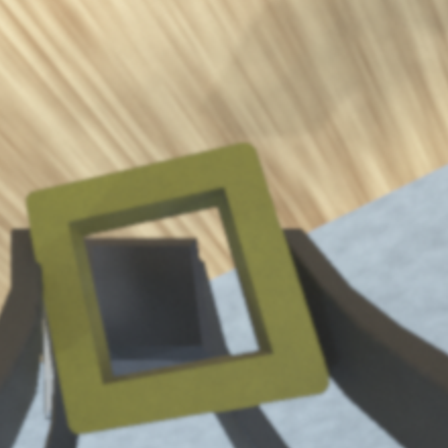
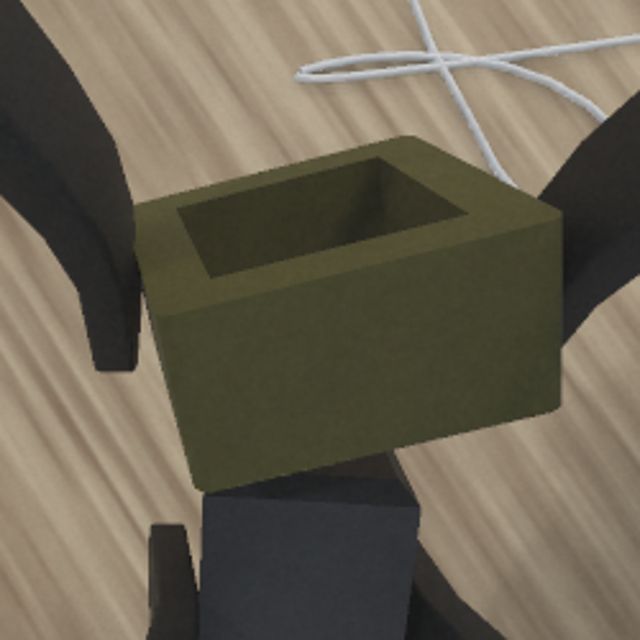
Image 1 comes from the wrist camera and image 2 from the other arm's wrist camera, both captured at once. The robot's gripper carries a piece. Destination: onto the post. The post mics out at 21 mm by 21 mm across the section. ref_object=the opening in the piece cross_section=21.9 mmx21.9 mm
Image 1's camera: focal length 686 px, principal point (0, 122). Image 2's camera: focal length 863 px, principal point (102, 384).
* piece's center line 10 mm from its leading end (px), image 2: (314, 284)
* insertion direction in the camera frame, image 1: [0.02, 0.46, 0.89]
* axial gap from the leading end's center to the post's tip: 8.5 mm
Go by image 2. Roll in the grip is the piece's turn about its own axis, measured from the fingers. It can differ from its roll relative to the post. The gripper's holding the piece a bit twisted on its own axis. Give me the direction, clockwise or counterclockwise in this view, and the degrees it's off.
Counterclockwise, 11°
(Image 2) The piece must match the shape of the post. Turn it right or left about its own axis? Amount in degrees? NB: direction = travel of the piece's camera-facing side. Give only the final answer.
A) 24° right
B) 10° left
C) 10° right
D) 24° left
B
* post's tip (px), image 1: (145, 293)
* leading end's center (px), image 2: (326, 372)
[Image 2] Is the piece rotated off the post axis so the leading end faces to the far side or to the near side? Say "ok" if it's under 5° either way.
far side
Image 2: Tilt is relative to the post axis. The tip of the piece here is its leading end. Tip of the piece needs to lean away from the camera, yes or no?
No
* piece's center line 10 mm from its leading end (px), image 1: (165, 287)
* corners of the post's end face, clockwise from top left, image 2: (223, 411), (370, 417), (398, 479), (224, 470)
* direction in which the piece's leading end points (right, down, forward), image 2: [0.24, 0.86, 0.45]
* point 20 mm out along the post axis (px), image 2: (317, 259)
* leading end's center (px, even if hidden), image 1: (166, 290)
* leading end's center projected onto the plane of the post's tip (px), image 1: (156, 302)
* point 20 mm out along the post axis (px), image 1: (168, 261)
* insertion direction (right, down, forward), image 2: [0.00, 0.95, 0.32]
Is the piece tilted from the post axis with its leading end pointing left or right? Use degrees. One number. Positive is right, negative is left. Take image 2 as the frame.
11
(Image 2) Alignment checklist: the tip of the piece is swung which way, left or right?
right
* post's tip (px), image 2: (302, 441)
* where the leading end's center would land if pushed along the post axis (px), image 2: (319, 447)
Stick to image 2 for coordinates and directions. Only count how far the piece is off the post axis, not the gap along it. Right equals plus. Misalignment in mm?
1.8 mm
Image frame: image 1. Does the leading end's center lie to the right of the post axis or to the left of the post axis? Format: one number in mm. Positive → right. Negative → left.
1.7
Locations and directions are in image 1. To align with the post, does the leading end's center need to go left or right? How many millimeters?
1.7 mm left
